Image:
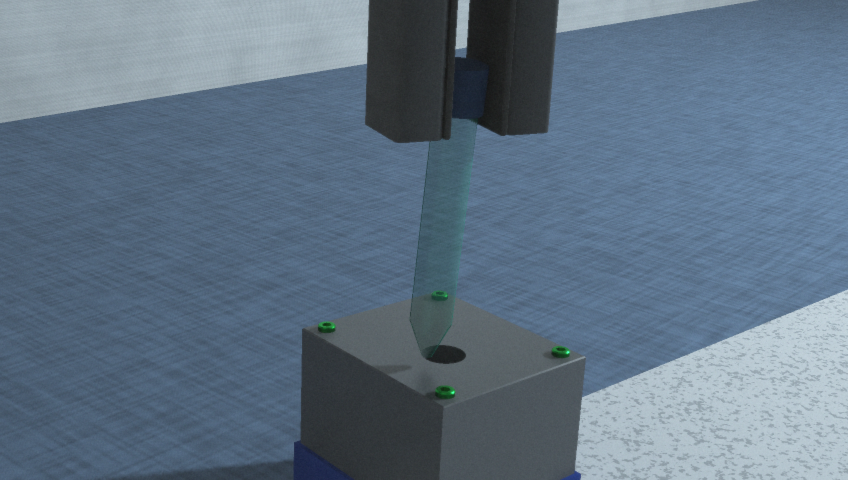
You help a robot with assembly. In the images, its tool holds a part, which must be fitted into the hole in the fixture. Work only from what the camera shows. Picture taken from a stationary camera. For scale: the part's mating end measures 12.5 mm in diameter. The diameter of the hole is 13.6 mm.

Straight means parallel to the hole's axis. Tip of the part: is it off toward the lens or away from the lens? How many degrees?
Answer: Away from the lens, 3°
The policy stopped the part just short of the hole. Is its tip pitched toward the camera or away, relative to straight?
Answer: Its tip is pitched away from the camera.
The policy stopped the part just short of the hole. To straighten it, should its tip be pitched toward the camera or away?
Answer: Its tip should be pitched toward the camera.
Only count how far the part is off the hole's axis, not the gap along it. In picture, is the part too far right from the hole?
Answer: No
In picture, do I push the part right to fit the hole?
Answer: Yes
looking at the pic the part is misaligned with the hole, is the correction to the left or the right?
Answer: to the right
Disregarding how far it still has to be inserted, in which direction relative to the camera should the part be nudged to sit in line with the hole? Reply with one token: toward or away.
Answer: away
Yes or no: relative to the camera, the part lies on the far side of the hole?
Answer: No
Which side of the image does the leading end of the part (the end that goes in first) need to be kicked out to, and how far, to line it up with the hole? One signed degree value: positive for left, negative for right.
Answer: -3°
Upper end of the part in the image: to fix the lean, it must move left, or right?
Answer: left
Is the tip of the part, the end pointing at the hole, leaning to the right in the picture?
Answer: No
